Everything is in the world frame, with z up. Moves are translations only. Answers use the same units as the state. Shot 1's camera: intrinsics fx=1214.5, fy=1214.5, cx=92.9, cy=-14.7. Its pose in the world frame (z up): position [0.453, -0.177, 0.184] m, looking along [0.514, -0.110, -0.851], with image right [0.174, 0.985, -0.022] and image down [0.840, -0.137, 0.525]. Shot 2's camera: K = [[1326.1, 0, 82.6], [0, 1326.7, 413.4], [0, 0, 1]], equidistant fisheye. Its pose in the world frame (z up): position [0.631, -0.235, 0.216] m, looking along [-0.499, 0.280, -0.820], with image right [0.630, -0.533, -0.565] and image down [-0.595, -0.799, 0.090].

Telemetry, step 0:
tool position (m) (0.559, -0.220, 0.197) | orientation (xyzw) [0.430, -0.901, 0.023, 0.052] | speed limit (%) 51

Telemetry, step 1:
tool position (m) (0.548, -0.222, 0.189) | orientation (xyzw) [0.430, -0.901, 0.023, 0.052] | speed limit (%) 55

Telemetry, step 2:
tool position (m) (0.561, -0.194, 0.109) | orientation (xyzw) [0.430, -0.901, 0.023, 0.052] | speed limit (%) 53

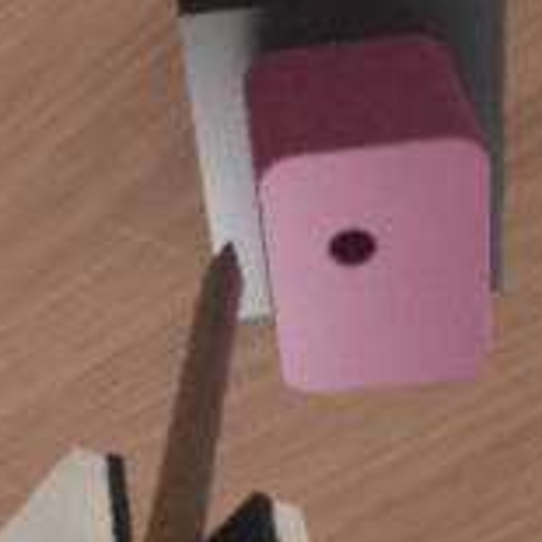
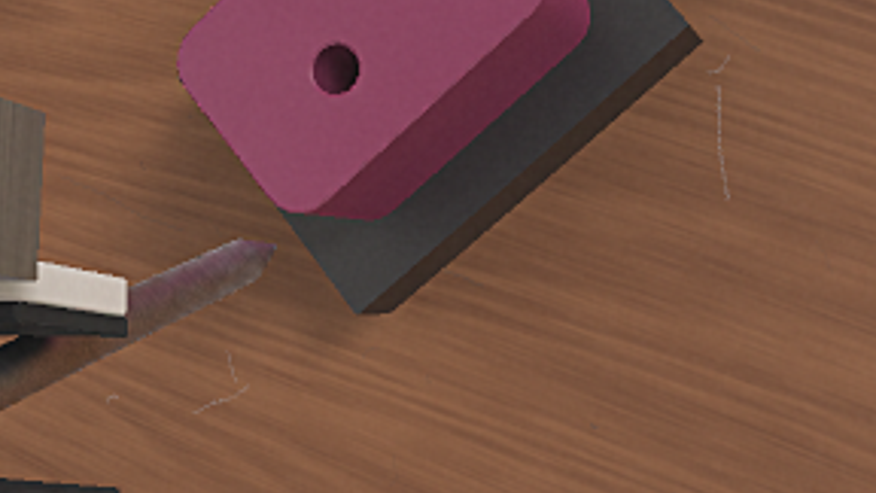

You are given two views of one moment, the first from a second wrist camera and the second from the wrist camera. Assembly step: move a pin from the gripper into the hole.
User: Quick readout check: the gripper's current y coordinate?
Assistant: -0.194
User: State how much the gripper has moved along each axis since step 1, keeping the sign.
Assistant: (0.013, 0.028, -0.080)
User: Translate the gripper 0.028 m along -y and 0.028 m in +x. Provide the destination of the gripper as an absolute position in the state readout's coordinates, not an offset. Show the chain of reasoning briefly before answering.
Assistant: Now at (0.561, -0.194, 0.109)
Move by (0.028, -0.028, 0.000)
x: 0.561 + 0.028 = 0.589
y: -0.194 - 0.028 = -0.222
z: 0.109 + 0.000 = 0.109
Final answer: (0.589, -0.222, 0.109)
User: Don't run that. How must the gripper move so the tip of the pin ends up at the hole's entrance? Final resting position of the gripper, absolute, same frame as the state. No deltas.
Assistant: (0.579, -0.176, 0.094)
